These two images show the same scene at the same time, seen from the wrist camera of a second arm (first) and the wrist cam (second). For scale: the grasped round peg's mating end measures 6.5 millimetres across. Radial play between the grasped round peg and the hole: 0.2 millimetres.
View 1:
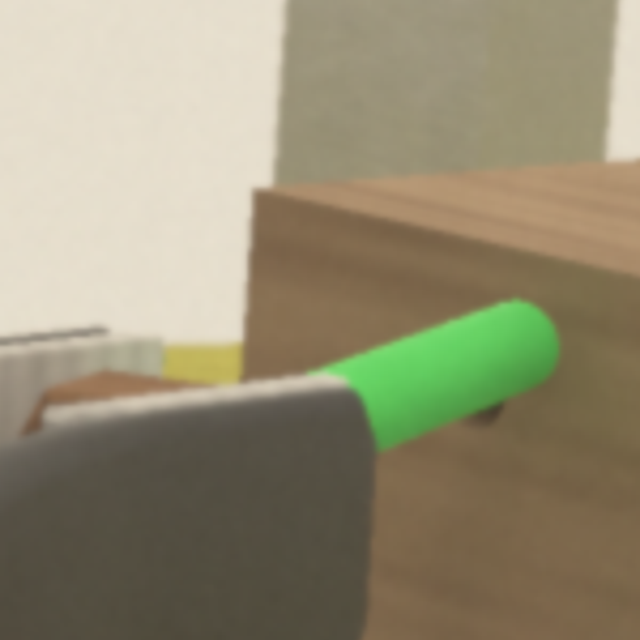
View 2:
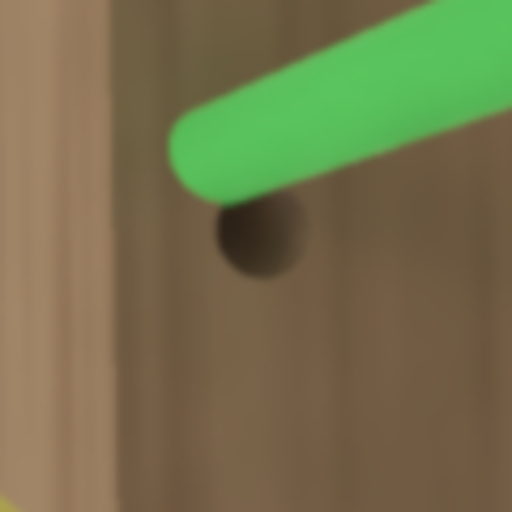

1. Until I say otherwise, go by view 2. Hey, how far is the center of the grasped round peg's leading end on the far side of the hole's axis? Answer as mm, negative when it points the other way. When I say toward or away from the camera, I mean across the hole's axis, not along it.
-5
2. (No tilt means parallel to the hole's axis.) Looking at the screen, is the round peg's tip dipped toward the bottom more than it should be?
Yes
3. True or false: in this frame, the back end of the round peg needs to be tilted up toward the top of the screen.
False
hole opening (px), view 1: (473,383)
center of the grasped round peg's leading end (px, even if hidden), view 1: (519,344)
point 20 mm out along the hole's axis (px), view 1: (276,409)
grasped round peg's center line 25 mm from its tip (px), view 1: (373,401)
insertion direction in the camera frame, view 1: [0.70, -0.05, 0.71]
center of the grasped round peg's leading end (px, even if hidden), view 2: (213,156)
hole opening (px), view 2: (262,230)
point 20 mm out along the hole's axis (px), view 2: (454,297)
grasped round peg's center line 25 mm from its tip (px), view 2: (438,66)
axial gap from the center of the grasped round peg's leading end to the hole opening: 1 mm
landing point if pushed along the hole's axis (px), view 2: (204,154)
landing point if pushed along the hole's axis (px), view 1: (530,343)
